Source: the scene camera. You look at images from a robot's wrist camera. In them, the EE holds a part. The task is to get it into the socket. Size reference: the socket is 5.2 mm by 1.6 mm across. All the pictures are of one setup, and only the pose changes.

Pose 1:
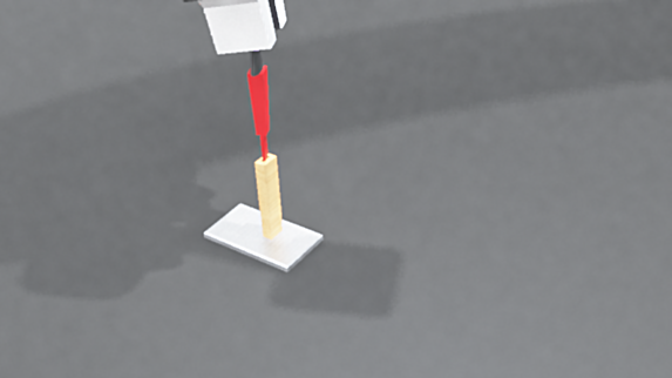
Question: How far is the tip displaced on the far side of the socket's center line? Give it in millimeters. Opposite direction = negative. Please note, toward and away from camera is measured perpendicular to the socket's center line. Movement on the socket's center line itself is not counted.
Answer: 0.0

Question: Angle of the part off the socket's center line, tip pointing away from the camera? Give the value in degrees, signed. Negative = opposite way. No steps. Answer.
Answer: 0
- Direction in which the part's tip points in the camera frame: [0.07, 0.73, 0.68]

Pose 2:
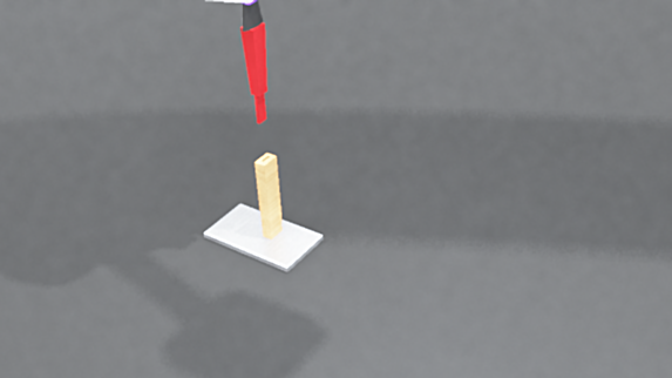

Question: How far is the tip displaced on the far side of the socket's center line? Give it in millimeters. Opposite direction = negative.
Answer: 0.0

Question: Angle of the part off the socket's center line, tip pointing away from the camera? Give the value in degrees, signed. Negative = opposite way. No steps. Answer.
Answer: 0
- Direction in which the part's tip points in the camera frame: [0.07, 0.73, 0.68]

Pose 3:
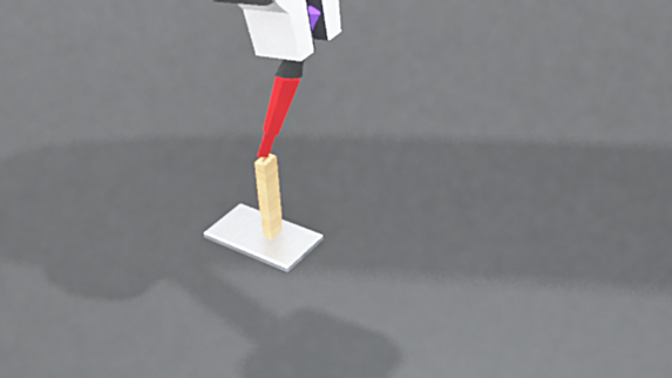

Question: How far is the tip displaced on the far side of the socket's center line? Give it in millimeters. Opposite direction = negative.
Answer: -1.6

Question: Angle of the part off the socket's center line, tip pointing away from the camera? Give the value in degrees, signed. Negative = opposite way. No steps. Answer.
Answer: 7
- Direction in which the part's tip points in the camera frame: [-0.27, 0.64, 0.72]
